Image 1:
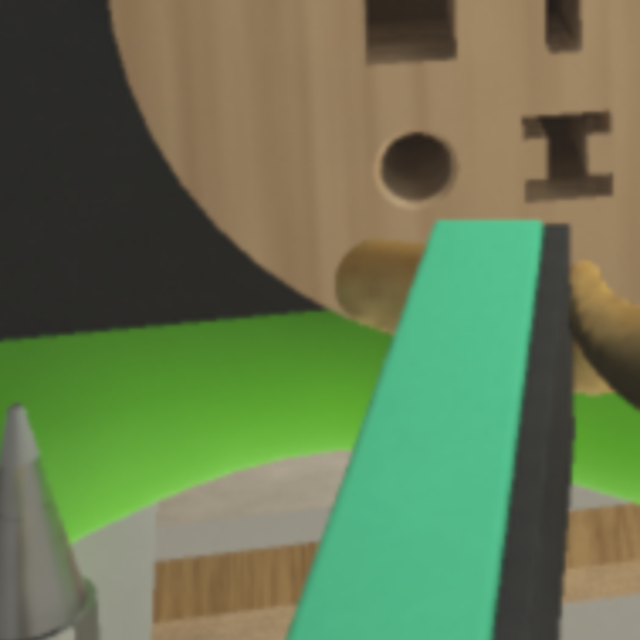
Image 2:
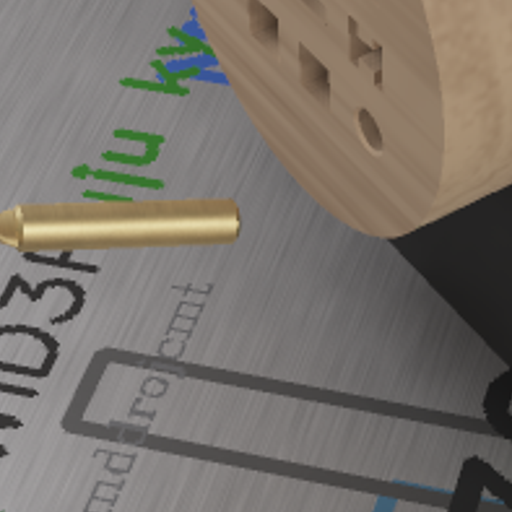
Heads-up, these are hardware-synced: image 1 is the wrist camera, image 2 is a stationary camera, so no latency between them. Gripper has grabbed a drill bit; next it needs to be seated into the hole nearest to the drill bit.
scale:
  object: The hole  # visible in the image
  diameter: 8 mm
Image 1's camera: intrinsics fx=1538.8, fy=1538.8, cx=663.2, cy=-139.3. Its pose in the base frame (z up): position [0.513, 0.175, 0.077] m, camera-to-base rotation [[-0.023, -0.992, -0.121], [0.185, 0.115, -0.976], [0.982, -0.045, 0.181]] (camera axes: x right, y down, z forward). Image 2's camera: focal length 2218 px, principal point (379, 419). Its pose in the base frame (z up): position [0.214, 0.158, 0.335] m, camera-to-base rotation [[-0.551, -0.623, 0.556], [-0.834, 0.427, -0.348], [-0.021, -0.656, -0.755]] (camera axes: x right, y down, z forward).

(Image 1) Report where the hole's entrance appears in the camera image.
(416, 168)
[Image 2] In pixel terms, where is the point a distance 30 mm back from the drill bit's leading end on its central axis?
(59, 226)
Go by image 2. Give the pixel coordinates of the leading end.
(235, 221)
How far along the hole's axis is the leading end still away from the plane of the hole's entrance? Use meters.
0.0280 m
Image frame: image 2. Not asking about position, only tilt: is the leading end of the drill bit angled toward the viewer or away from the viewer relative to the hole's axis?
toward
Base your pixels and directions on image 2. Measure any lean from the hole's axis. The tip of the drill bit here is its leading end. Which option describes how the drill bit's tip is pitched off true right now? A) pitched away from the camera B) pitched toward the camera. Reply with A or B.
B
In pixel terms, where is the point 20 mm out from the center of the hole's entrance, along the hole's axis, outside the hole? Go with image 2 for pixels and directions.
(269, 176)
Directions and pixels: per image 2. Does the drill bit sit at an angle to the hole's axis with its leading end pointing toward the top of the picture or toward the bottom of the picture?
down
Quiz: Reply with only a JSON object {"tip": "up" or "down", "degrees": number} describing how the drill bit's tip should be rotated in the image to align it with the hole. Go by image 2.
{"tip": "up", "degrees": 21.9}
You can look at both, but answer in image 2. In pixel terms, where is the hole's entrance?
(368, 131)
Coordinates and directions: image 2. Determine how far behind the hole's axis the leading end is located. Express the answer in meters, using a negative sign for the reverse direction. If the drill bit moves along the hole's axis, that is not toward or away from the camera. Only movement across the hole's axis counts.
0.0024
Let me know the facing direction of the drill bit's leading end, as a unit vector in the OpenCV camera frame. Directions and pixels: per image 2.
[0.94, -0.06, 0.33]
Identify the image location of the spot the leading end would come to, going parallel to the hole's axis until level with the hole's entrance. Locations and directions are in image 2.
(373, 157)
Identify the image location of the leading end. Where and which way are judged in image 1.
(374, 281)
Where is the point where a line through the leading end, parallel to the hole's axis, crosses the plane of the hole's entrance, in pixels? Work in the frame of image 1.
(373, 185)
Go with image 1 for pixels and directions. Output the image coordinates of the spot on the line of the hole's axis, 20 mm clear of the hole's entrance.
(422, 231)
